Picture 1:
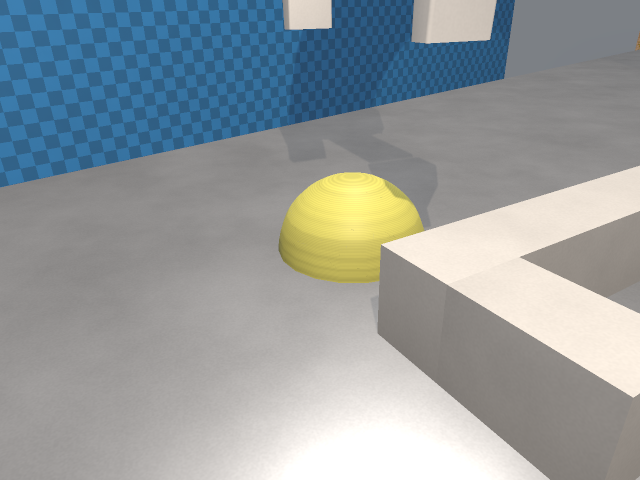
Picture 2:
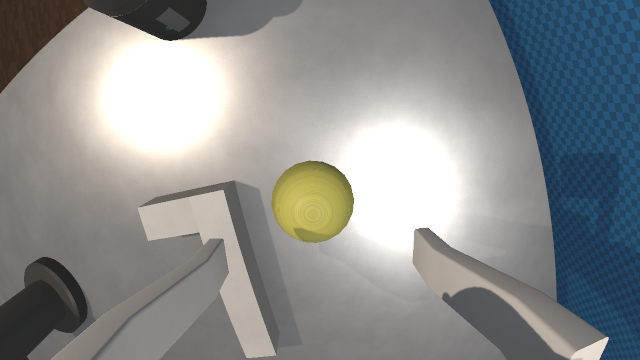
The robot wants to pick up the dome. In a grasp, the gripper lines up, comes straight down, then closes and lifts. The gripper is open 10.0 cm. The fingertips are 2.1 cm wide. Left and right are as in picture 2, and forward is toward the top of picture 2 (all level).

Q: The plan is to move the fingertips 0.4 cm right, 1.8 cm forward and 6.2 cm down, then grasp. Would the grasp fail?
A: Yes

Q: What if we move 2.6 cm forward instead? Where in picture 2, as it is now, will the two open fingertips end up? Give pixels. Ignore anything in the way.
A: (221, 210) and (417, 200)

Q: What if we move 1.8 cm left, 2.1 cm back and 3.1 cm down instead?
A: (214, 264) and (368, 258)

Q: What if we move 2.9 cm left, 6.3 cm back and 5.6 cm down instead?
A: (217, 297) and (346, 294)

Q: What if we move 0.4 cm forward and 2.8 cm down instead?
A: (237, 230) and (400, 221)

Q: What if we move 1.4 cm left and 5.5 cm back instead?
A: (216, 334) and (380, 329)

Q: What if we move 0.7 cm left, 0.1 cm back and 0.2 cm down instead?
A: (215, 256) and (400, 248)

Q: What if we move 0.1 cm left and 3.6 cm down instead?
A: (238, 232) and (395, 224)

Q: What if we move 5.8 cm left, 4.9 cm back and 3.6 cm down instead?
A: (170, 292) and (306, 293)
